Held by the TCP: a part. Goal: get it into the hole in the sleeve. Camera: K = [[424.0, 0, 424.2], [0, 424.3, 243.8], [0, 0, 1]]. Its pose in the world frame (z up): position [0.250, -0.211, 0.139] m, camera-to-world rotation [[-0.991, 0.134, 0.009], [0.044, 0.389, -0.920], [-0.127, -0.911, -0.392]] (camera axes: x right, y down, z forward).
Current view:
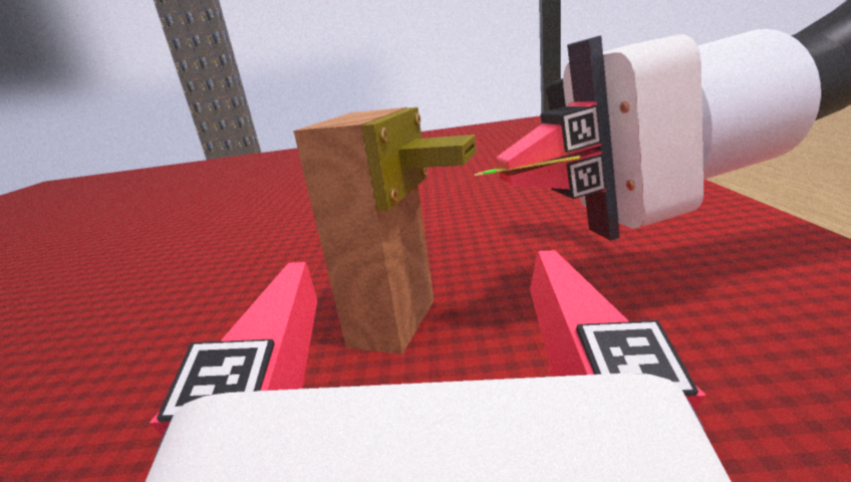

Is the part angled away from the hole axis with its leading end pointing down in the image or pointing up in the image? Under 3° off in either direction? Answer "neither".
Down
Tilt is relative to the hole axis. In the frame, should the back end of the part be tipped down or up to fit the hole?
down
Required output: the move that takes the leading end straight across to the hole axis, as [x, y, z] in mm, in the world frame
[1.3, 3.2, 12.5]
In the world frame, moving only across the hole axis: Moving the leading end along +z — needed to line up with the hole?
Yes
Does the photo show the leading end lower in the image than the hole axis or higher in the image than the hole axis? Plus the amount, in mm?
Lower, 11.4 mm
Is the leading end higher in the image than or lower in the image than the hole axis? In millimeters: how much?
Lower, 11.4 mm
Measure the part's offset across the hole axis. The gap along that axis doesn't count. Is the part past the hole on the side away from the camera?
Yes
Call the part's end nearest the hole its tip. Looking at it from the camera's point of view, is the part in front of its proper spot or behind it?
behind
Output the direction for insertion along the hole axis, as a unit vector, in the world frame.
[0.93, -0.37, 0.00]
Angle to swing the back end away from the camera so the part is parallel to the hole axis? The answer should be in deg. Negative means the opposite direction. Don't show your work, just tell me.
3
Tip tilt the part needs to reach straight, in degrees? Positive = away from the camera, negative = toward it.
-3°
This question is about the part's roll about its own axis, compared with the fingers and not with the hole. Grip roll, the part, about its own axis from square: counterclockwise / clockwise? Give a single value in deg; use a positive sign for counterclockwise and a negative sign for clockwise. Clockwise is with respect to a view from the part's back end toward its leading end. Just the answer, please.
-11
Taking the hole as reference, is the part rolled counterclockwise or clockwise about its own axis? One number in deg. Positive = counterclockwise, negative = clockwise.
-11
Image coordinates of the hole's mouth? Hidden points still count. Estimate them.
[470, 149]
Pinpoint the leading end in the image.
[479, 173]
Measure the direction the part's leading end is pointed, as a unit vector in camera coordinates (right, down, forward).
[-0.91, 0.08, 0.42]
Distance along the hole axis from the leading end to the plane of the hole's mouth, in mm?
2.7 mm
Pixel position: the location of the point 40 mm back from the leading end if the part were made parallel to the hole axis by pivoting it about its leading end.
[565, 169]
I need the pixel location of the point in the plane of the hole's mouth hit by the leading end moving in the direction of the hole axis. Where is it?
[473, 173]
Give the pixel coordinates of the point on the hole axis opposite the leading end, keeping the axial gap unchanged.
[475, 149]
